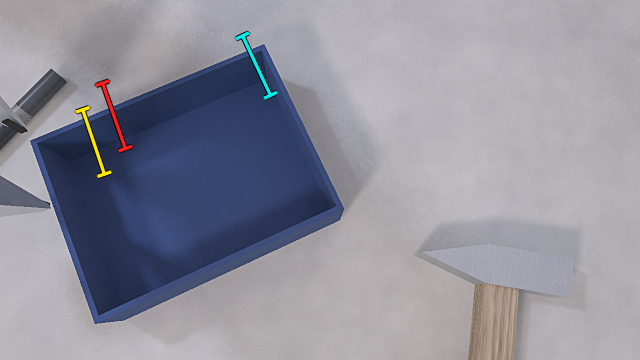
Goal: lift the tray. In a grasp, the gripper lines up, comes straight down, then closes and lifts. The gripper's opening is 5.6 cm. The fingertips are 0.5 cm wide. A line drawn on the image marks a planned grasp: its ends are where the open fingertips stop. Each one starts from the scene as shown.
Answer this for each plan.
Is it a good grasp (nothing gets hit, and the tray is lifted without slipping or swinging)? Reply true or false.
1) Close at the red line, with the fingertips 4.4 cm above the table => true
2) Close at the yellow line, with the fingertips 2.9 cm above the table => true
